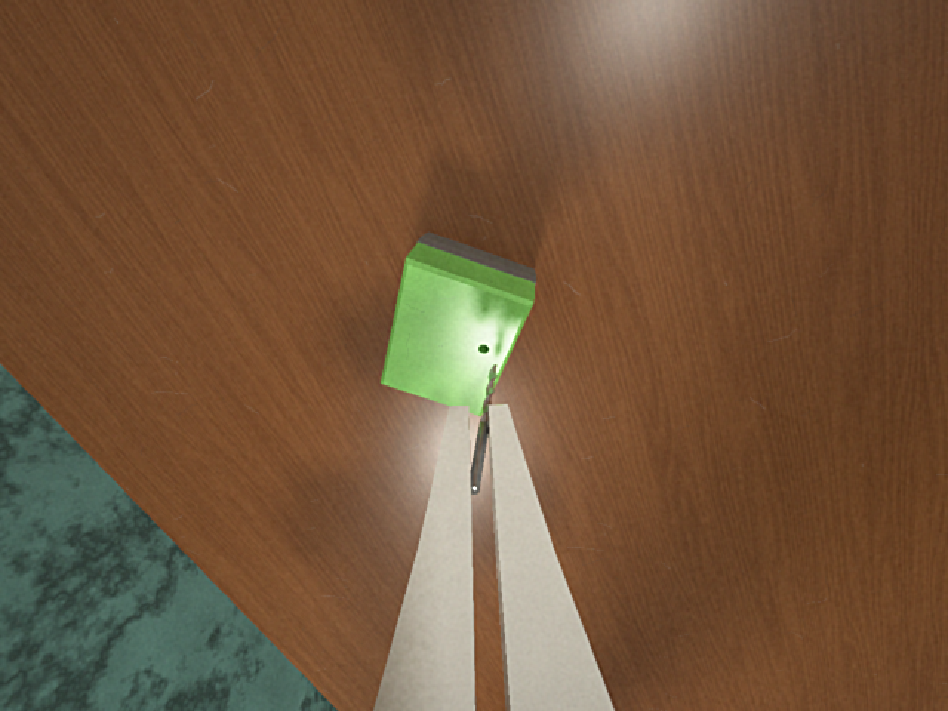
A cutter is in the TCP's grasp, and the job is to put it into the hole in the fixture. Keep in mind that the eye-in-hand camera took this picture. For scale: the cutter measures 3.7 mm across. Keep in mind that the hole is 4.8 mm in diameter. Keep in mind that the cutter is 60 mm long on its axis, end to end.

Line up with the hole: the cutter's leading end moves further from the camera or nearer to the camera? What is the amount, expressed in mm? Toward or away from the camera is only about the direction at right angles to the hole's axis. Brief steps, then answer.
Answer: Leading end at (494, 367), hole at (483, 349)
Gap along the axis ≈ 4.9 mm
Pushed straight in, it lands at (495, 360)
Its miss has a component of 8.7 px further from the camera
Scale that way ≈ 1.89 px/mm
Offset = 8.7 / 1.89 = 4.6 mm
=> Nearer, 4.6 mm
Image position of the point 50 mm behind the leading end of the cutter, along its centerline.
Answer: (477, 463)
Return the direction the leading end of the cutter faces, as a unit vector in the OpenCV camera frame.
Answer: [0.16, -0.57, 0.81]
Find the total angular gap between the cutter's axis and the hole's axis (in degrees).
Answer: 0°
